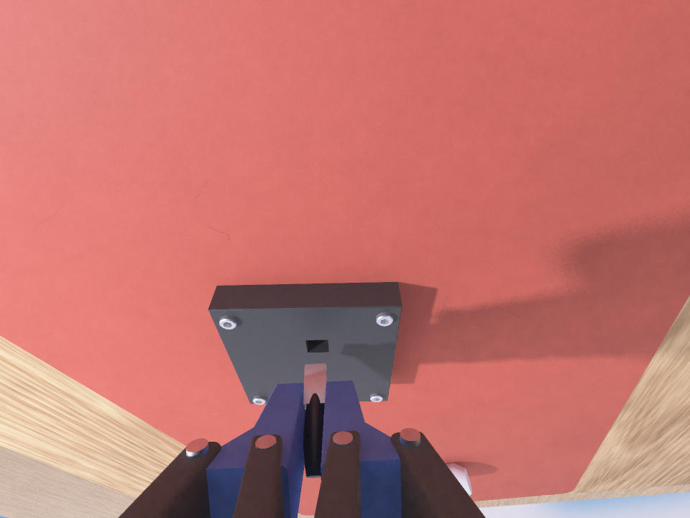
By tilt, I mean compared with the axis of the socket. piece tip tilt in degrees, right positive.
-3
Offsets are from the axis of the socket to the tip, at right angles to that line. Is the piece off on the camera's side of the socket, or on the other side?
the camera's side
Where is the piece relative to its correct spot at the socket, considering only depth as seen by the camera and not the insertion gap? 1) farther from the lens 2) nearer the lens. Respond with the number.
2
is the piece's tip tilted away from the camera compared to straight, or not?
no
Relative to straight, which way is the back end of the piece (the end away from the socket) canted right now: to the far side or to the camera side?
Far side
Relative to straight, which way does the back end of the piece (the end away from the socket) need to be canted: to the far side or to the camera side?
Camera side
